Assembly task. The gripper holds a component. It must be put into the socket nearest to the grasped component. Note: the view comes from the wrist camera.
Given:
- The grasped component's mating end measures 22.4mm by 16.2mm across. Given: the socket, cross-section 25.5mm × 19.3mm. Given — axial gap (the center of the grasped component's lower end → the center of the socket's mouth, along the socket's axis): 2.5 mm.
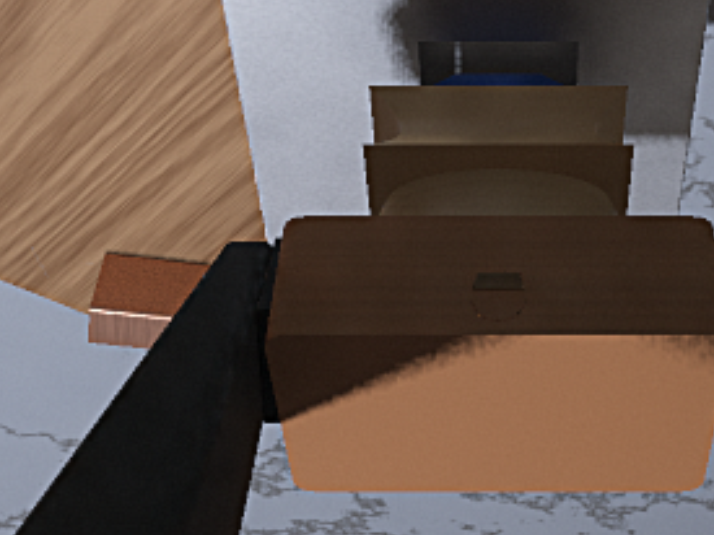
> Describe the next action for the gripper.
It's lined up and straight, so guide it straight in.

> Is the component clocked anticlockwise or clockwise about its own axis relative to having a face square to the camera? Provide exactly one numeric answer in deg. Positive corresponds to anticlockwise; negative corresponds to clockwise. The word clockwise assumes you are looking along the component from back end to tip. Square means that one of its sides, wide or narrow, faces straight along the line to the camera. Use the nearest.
0

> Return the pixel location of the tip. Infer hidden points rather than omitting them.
x=498, y=94

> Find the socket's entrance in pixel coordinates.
x=498, y=82

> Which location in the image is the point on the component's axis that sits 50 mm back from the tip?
x=498, y=396

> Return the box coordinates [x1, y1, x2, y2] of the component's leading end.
[455, 74, 541, 114]

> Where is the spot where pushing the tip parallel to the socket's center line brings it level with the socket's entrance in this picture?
x=498, y=82
